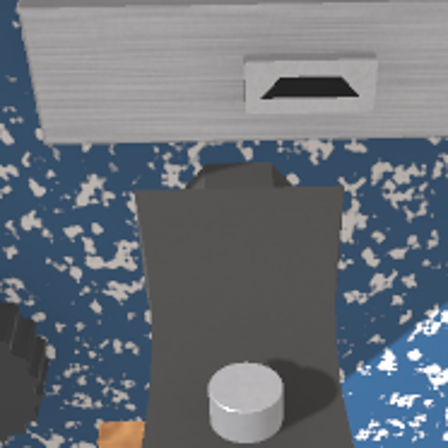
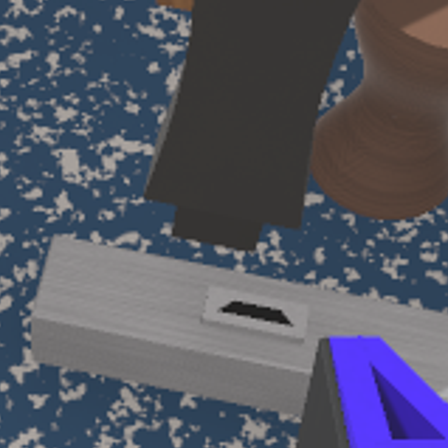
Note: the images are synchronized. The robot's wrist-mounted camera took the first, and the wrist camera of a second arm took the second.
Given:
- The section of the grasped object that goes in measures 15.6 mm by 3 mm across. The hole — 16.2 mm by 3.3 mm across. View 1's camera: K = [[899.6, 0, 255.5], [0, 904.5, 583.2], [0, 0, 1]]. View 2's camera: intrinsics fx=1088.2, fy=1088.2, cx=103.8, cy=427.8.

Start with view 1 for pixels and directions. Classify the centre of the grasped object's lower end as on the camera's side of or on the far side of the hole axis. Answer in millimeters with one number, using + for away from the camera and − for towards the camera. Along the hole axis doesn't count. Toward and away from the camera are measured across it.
0.2
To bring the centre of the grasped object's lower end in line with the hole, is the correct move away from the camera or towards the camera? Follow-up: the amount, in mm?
towards, 0.2 mm
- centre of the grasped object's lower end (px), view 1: [238, 172]
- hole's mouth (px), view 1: [310, 87]
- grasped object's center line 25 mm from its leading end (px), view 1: [241, 274]
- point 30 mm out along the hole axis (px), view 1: [322, 186]
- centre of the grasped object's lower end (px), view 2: [213, 238]
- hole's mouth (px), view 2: [256, 311]
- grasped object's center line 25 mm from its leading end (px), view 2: [235, 150]
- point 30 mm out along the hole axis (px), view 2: [284, 225]
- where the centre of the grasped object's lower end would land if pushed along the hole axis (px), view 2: [198, 305]
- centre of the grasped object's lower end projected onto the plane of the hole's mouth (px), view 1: [237, 96]
